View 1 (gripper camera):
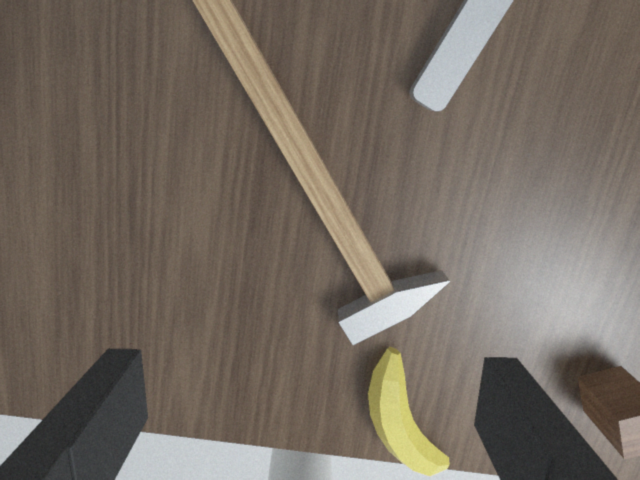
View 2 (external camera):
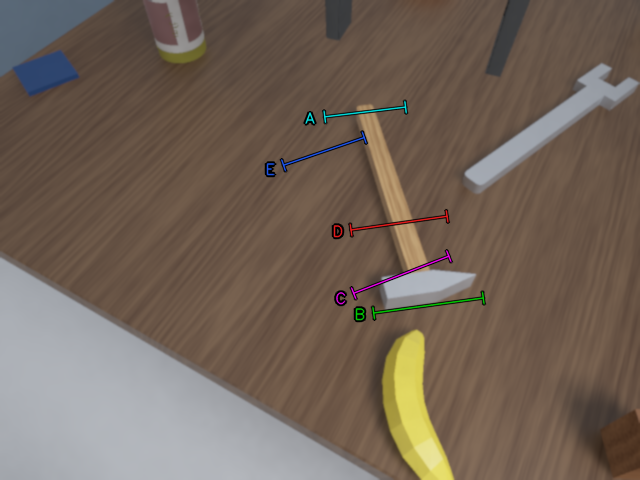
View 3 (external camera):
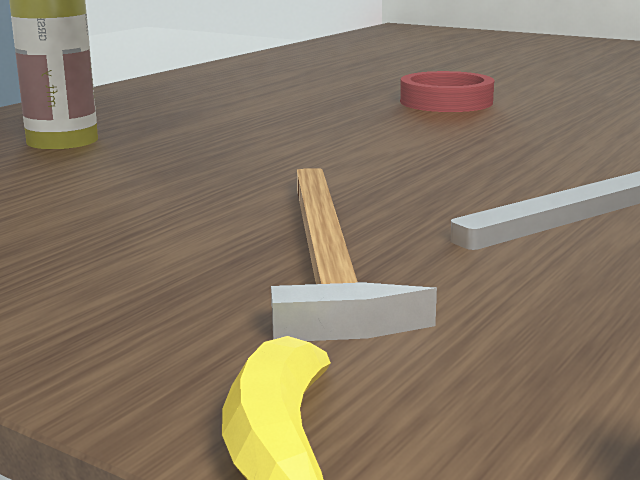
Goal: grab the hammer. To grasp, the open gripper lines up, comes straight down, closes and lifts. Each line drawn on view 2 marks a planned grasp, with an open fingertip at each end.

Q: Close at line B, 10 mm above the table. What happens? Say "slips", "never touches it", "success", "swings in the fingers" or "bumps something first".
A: slips
